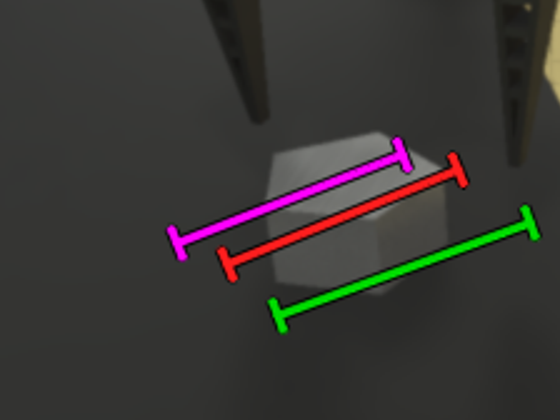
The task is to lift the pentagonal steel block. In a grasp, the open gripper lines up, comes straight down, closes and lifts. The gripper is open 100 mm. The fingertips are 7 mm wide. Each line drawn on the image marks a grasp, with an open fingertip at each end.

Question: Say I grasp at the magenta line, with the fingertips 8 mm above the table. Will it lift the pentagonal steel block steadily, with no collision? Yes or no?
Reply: No
